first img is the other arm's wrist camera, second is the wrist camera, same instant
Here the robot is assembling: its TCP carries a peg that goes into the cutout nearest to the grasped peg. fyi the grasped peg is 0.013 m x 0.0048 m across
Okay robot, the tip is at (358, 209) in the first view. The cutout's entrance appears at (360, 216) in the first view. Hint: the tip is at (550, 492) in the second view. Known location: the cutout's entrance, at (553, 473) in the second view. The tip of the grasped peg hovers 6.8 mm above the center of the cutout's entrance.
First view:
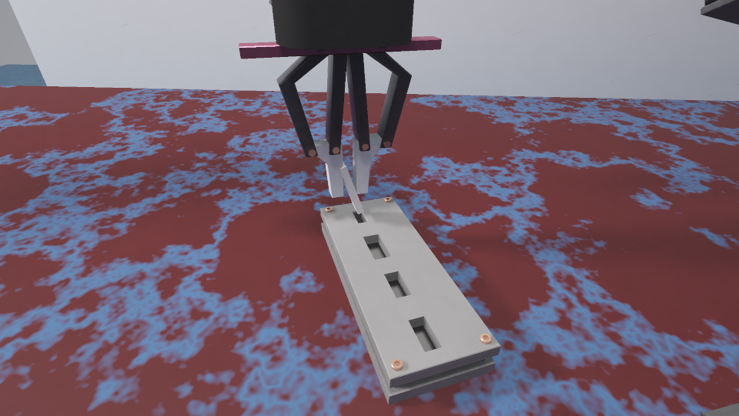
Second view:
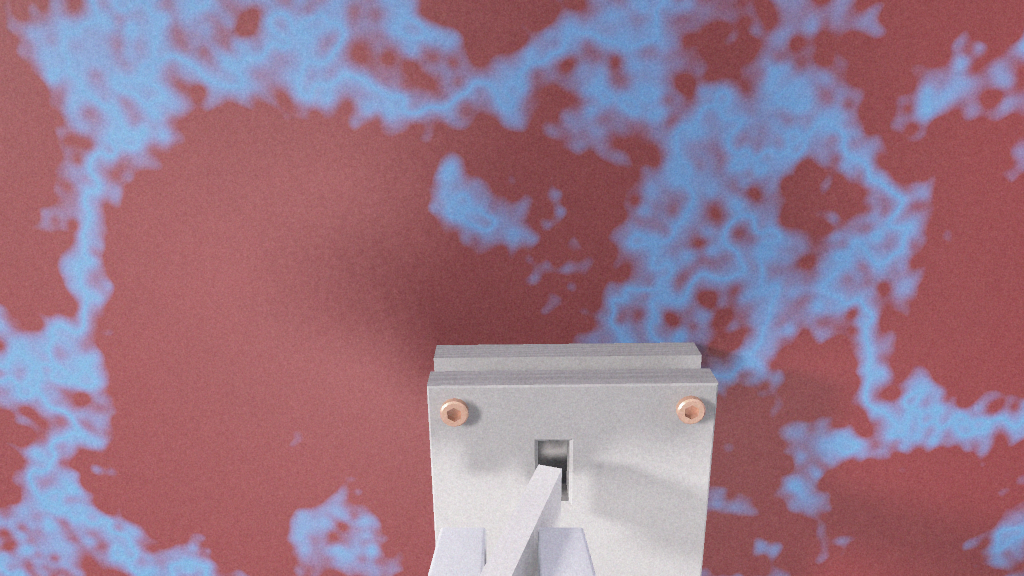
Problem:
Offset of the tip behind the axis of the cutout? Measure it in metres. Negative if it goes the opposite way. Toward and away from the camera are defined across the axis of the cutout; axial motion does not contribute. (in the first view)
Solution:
0.000

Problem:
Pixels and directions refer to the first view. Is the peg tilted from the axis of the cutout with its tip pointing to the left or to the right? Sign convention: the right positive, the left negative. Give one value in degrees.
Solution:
17

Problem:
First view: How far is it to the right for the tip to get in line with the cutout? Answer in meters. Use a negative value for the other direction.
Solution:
0.001

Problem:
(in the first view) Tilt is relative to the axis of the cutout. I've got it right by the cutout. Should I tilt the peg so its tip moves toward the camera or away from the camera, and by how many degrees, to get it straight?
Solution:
Tip toward the camera, 5°

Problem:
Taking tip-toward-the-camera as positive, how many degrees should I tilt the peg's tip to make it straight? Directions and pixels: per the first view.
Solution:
5 degrees
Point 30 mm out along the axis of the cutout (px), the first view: (360, 181)
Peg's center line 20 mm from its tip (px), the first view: (350, 187)
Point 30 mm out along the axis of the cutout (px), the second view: (563, 572)
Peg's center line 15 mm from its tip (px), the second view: (529, 538)
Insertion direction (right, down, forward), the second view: [0.00, -0.32, 0.95]
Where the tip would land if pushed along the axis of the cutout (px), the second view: (548, 473)
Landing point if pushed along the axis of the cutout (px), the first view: (358, 216)

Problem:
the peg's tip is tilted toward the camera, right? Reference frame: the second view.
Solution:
no

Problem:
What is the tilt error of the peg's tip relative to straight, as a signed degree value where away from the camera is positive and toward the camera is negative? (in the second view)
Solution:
+2°
